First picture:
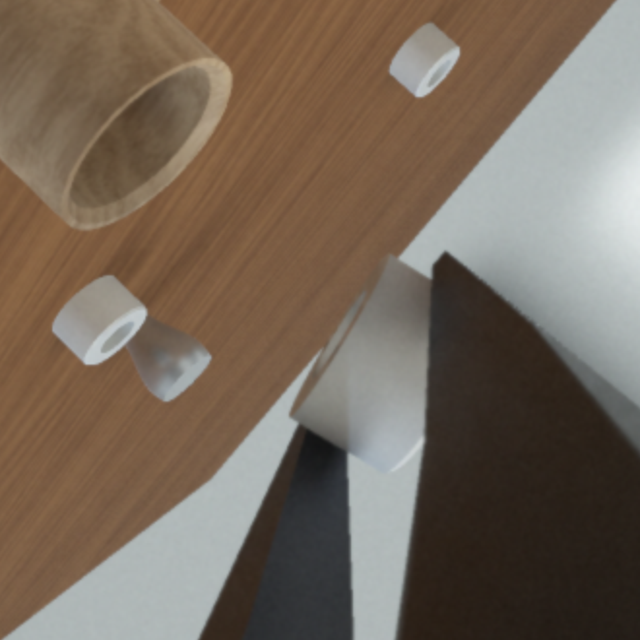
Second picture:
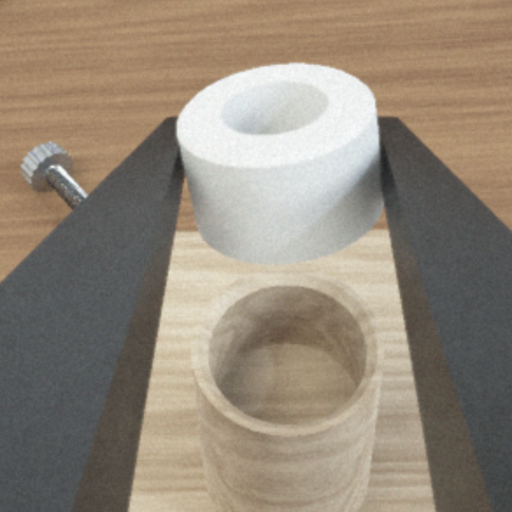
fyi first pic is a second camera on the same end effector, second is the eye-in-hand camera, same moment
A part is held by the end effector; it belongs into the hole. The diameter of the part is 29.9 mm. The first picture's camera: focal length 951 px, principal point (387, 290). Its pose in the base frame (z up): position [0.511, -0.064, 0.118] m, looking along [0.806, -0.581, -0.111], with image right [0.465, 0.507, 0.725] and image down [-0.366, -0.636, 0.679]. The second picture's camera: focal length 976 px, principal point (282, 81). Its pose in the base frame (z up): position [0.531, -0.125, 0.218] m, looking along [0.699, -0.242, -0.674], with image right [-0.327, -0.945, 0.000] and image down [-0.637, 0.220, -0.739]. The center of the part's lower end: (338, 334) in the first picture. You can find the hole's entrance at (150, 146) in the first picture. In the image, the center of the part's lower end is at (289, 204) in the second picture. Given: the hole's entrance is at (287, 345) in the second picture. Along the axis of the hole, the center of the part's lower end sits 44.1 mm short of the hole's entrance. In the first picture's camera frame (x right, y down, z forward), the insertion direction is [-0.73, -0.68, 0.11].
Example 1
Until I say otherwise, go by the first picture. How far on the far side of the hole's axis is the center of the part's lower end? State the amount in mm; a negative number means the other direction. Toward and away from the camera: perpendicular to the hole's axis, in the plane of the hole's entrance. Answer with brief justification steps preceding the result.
The first picture: leading end at (338, 334), hole at (150, 146)
The second picture: leading end at (289, 204), hole at (287, 345)
Let g be the gap along the axis, d the offset away from the first picture's camera, and s the offset downward in the first picture
s ≈ 1.0 mm
In the first picture it looks 39.9 mm out along the axis: 0.93 g + 0.38 d = 39.9
In the second picture it looks 21.5 mm out along the axis: 0.54 g + 0.79 d - 0.29 s = 21.5
Solving: g = 43.9 mm, d = -2.4 mm
=> -2.4

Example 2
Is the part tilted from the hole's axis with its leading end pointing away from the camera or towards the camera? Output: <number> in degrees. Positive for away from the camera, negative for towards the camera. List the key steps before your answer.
If it were straight, the part would be seen about 83° from end-on
It's seen about 94° from end-on
Its tail end leans 94 - 83 = 11° away from the camera, so its leading end points towards the camera
=> -11

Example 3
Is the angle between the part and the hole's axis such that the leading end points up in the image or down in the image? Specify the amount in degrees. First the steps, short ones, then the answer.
Leading end at (338, 334)
10 mm back along its center line: (393, 367)
If it were straight, that would be at (385, 378)
The difference has a component of 13.4 px up in the image
At about 6.41 px/mm, that's 13.4 / 6.41 = 2.1 mm
Its tail end leans asin(2.1 / 10) = 12° that way, so its leading end points down in the image
=> Down, 12°
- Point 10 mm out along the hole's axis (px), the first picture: (193, 187)
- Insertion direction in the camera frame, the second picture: [0.00, 0.74, 0.67]
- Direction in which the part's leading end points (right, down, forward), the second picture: [0.13, 0.88, 0.46]
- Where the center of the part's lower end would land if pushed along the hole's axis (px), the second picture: (288, 357)
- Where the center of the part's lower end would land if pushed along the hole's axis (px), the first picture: (142, 147)

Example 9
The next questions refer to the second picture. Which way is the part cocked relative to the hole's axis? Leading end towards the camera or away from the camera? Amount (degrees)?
Towards, 15°
